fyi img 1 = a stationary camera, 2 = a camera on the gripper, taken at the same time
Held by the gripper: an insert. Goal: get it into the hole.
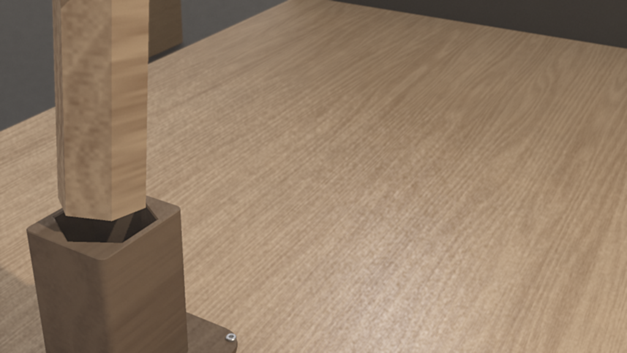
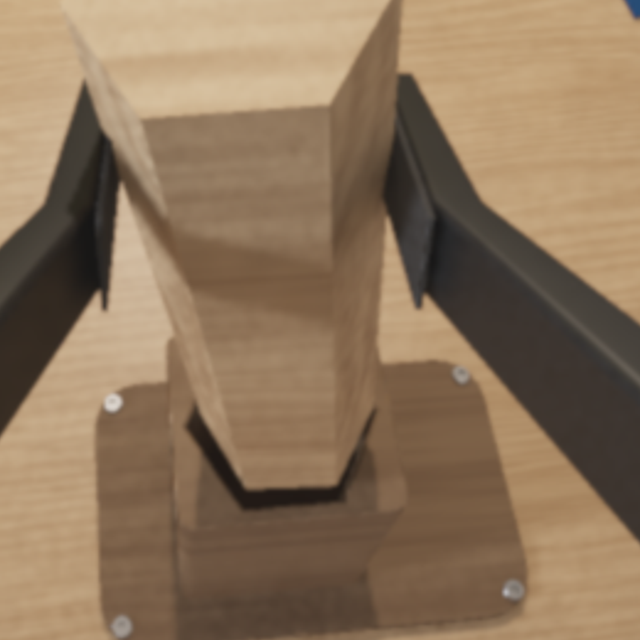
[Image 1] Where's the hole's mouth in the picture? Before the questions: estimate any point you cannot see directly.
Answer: (105, 217)
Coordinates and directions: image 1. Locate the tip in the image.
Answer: (101, 202)
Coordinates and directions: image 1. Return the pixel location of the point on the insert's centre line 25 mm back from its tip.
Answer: (101, 141)
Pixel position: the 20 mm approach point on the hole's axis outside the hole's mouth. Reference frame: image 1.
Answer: (100, 172)
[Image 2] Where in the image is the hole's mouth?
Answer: (281, 418)
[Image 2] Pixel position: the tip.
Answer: (286, 410)
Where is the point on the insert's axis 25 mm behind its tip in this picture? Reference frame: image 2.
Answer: (280, 365)
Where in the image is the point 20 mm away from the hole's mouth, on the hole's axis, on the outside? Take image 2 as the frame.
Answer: (289, 383)
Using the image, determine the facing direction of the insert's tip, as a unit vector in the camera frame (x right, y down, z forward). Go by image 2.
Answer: [0.12, 0.57, 0.81]
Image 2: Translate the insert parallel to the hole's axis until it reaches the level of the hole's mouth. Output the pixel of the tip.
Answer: (284, 421)
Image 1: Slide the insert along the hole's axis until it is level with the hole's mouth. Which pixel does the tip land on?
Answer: (103, 217)
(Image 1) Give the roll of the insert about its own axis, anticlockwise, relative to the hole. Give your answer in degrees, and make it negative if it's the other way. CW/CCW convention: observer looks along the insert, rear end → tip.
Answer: -5
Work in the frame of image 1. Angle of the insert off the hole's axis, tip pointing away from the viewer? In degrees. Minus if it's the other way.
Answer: -5
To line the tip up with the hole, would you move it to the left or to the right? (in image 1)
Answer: Right
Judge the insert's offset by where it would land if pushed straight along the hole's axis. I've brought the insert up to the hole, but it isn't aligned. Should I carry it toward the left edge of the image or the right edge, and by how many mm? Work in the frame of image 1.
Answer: The right edge, 0.8 mm
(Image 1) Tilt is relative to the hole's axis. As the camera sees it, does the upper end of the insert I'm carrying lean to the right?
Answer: Yes
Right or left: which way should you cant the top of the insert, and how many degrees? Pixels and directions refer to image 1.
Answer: Left, 5 degrees
